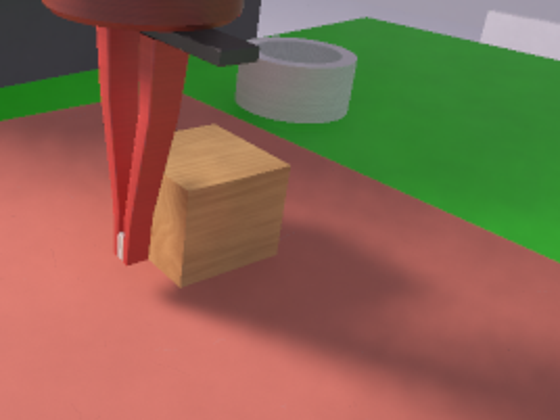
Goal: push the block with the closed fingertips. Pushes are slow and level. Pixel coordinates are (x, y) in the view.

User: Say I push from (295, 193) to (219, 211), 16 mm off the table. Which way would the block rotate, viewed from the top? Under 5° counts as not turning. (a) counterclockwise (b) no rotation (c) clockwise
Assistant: b

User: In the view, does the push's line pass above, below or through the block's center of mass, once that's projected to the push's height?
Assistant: Through it

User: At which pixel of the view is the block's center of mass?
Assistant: (198, 199)

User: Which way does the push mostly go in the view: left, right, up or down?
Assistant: left
